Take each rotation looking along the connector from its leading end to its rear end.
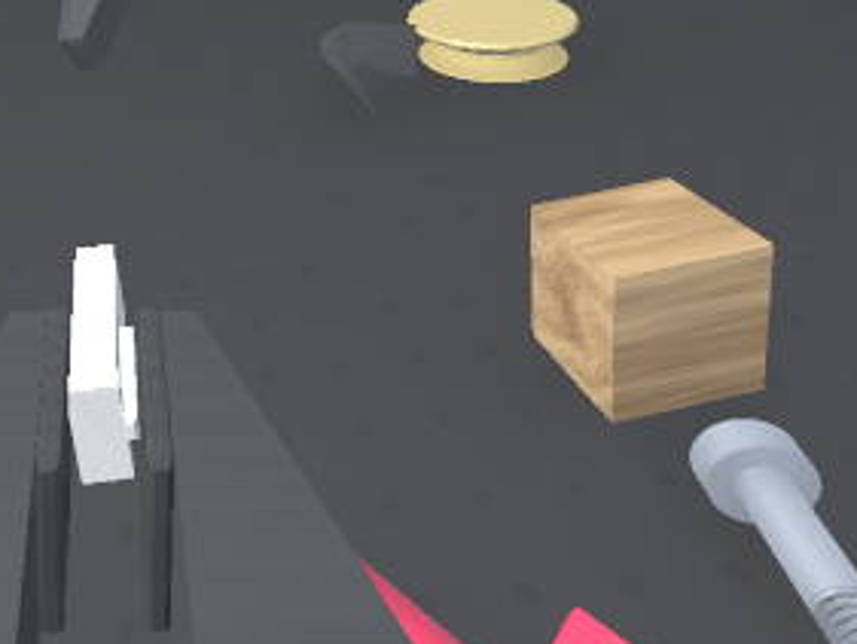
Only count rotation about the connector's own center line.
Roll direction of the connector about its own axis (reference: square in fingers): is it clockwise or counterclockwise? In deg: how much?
9° clockwise
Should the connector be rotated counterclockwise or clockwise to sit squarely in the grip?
Counterclockwise
